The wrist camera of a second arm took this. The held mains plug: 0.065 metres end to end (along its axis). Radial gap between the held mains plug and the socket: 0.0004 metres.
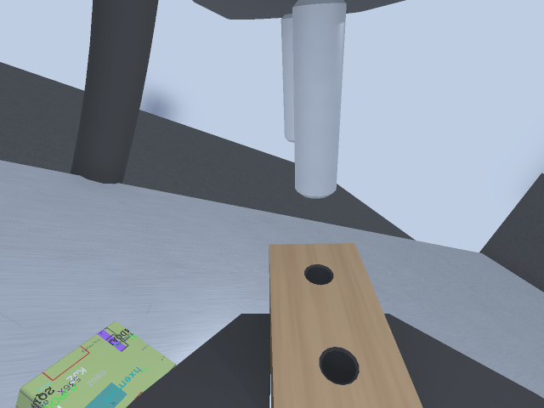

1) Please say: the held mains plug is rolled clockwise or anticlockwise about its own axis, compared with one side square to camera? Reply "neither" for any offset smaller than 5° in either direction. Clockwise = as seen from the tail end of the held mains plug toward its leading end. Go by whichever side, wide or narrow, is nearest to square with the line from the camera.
Anticlockwise

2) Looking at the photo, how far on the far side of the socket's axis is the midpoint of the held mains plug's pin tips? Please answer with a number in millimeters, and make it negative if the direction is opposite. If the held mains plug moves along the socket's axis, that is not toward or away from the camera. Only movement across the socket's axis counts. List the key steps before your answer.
Leading end at (305, 160), socket at (327, 312)
Gap along the axis ≈ 27.6 mm
Pushed straight in, it lands at (296, 302)
Its miss has a component of 5.5 px further from the camera
Scale that way ≈ 4.45 px/mm
Offset = 5.5 / 4.45 = 1.2 mm
Final answer: 1.2

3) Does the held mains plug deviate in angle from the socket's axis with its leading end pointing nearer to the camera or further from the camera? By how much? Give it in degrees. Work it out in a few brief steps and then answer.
Leading end at (305, 160)
10 mm back along its center line: (305, 81)
If it were straight, that would be at (310, 81)
The difference has a component of 0.4 px further from the camera
At about 1.58 px/mm, that's 0.4 / 1.58 = 0.3 mm
Its tail end leans asin(0.3 / 10) = 2° that way, so its leading end points nearer to the camera
Final answer: 2° nearer

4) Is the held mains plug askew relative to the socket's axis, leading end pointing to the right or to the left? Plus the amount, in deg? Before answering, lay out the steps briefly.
Leading end at (305, 160)
10 mm back along its center line: (305, 81)
If it were straight, that would be at (310, 81)
The difference has a component of 4.9 px to the left
At about 8.42 px/mm, that's 4.9 / 8.42 = 0.6 mm
Its tail end leans asin(0.6 / 10) = 3° that way, so its leading end points to the right
Final answer: 3° right

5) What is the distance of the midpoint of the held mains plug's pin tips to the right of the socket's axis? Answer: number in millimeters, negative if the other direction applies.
-5.6

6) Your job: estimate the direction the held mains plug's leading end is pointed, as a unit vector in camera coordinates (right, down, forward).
[0.05, 0.88, 0.48]

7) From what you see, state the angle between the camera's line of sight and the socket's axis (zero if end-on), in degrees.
41
